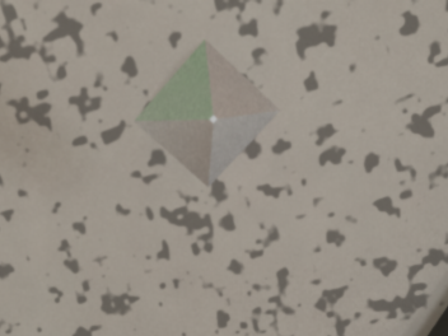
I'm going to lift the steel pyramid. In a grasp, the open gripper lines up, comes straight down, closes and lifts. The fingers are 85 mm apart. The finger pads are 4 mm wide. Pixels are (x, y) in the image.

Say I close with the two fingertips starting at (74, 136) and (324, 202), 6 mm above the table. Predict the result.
The fingers miss it, and close on air.
